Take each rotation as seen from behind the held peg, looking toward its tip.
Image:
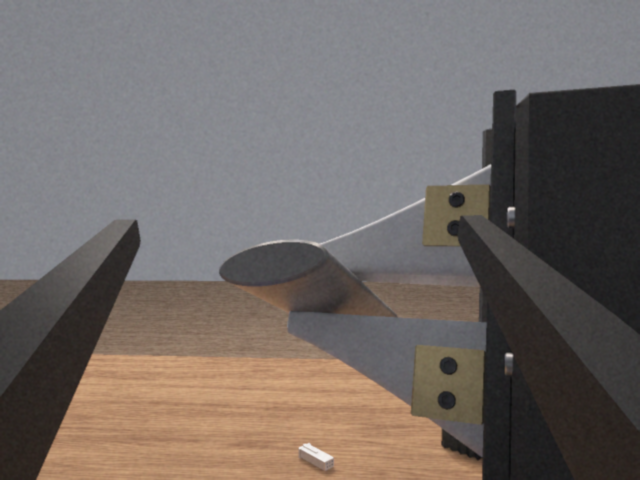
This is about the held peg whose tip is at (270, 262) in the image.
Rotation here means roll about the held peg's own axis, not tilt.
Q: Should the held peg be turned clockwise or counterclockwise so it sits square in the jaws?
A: counterclockwise
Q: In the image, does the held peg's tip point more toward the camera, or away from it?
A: toward
